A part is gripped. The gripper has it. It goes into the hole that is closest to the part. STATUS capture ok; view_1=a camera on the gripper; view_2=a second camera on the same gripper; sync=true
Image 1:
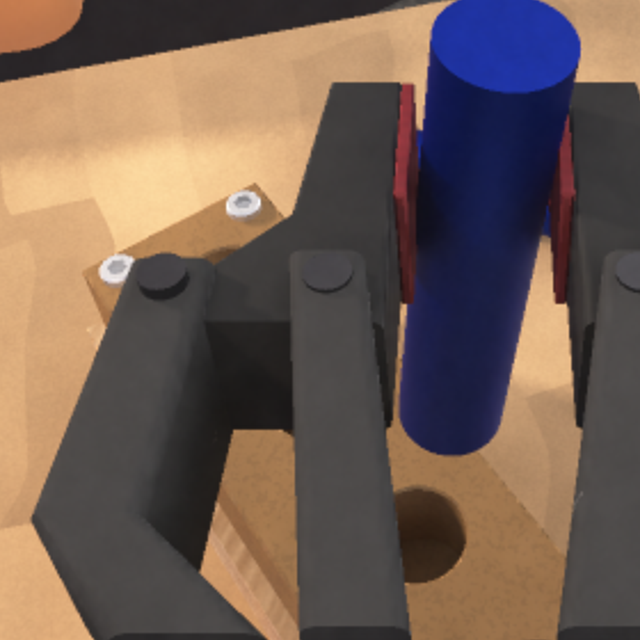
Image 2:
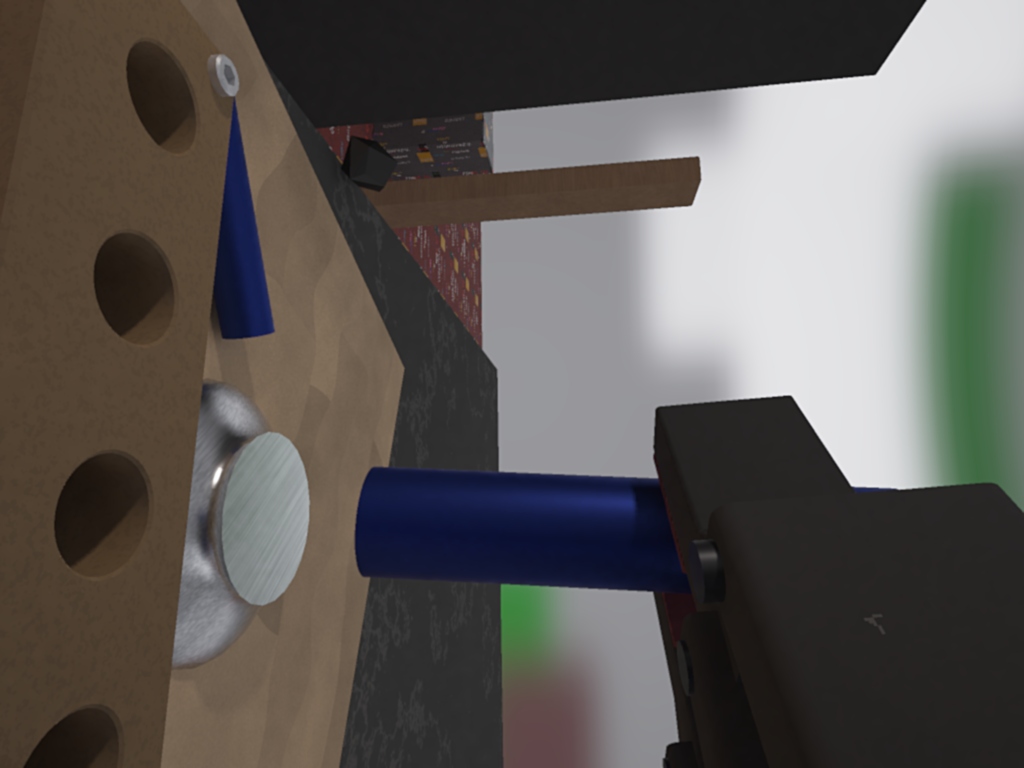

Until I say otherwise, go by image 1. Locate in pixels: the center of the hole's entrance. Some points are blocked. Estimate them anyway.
(416, 534)
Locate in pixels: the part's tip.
(450, 409)
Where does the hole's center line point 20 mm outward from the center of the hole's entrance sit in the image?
(411, 475)
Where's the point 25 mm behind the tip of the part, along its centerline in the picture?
(465, 306)
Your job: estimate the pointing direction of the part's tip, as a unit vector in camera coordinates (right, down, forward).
[-0.10, 0.66, 0.74]
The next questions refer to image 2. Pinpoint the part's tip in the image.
(371, 520)
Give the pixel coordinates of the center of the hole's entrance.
(109, 513)
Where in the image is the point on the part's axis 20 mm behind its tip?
(516, 527)
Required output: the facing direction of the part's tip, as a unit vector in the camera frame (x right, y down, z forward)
[-1.00, -0.03, 0.05]
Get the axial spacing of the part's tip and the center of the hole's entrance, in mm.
34.0
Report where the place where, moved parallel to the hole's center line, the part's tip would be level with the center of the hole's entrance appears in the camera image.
(143, 523)
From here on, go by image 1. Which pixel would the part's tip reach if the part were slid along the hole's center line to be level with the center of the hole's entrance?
(454, 516)
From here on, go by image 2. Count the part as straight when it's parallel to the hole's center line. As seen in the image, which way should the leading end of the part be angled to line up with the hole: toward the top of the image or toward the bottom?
bottom
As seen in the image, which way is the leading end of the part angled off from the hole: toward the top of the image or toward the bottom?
top
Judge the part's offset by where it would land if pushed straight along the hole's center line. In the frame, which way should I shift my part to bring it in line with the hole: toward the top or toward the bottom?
top
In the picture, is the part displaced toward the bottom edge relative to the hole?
Yes
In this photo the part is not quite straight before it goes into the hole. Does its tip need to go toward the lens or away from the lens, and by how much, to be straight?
Away from the lens, 4.7°
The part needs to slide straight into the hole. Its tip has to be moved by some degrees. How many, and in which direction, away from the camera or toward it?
4.7 degrees, away from the camera.
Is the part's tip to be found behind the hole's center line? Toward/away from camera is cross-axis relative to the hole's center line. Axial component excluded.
yes
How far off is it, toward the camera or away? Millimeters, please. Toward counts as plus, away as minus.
-6.7 mm
